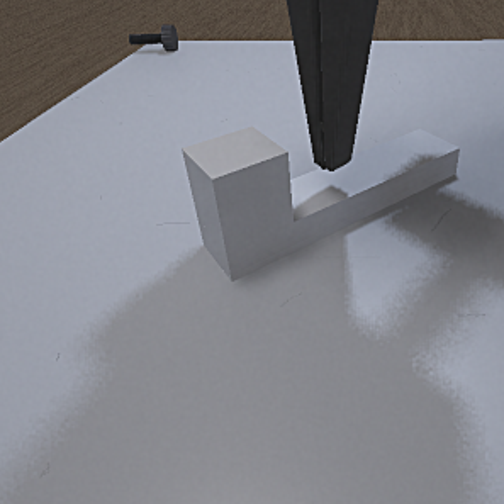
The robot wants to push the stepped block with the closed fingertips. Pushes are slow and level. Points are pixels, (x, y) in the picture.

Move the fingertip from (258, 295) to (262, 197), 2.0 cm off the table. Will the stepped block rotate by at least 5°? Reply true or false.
true
